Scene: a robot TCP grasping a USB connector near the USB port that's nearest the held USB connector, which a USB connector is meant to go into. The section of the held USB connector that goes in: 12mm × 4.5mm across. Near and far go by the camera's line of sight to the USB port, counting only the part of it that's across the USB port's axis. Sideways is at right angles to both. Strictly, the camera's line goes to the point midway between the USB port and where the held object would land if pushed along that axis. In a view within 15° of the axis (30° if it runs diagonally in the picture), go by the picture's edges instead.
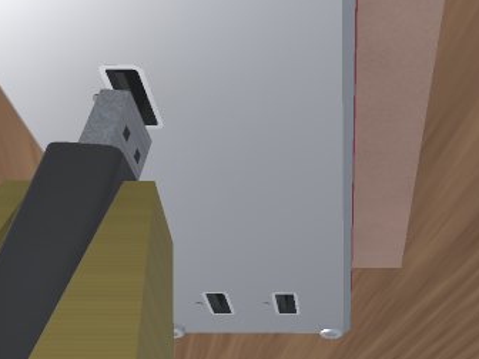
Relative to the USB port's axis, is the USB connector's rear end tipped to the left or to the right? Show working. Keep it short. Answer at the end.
Tip at [128, 116]
30 mm back along its center line: [61, 290]
If it were straight, that would be at [76, 289]
The difference has a component of 14.1 px to the left
At about 8.57 px/mm, that's 14.1 / 8.57 = 1.6 mm
Its rear end leans asin(1.6 / 30) = 3° that way, so its tip points to the right
=> Left

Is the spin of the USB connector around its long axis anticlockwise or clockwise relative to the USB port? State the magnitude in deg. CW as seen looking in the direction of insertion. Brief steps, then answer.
Across its tip, its midline runs from [113, 115] to [142, 117]
Matched to the USB port, that would run from [113, 115] to [142, 117]
So it's rolled about 0°
=> 0°

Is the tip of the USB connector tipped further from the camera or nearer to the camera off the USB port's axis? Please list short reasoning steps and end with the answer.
If it were straight, the USB connector would be seen about 50° from end-on
It's seen about 53° from end-on
Its rear end leans 53 - 50 = 3° further from the camera, so its tip points nearer to the camera
=> Nearer

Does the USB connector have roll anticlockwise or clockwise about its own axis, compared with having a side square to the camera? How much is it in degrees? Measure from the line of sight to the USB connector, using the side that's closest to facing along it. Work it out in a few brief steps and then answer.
Across its tip, its midline runs from [113, 115] to [142, 117]
Square to the camera, that would run from [113, 110] to [142, 121]
So it's rolled about 29° anticlockwise
=> Anticlockwise, 29°

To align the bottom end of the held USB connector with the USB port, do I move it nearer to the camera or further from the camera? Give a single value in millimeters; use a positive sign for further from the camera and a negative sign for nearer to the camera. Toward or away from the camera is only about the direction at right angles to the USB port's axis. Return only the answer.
0.0

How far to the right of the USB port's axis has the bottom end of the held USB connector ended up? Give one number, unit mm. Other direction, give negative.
0.0

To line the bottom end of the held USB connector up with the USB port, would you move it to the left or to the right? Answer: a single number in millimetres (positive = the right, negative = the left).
0.0

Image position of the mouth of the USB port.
[133, 98]

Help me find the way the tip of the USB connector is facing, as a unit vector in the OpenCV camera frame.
[0.07, -0.84, 0.55]

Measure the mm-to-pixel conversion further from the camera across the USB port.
4.1

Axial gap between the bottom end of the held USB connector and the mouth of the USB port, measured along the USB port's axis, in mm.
3.7 mm

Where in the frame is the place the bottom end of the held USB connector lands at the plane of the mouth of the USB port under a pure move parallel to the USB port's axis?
[133, 98]

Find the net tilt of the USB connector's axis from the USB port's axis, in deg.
4°
